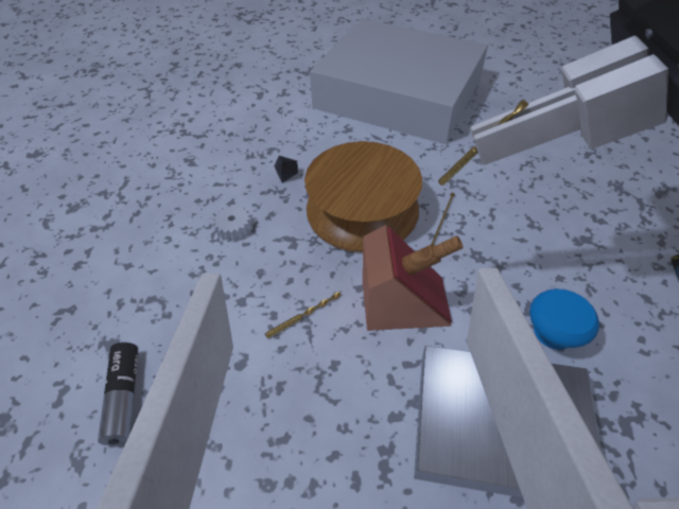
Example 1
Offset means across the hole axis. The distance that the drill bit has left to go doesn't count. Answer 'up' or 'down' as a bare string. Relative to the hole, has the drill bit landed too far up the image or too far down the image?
up

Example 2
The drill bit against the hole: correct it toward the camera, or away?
away

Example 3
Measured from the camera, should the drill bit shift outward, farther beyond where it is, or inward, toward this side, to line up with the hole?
Outward

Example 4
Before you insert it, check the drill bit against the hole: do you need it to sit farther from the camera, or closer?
Farther

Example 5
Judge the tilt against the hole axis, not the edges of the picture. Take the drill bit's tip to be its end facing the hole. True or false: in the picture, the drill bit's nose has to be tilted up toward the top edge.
True

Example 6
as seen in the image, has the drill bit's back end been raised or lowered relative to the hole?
it's been raised.

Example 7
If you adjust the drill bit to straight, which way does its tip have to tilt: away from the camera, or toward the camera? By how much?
Toward the camera, 13.6 degrees

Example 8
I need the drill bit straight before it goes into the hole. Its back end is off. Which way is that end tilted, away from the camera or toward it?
Toward the camera.

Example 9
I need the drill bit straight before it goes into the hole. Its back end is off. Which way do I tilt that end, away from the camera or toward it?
Away from the camera.
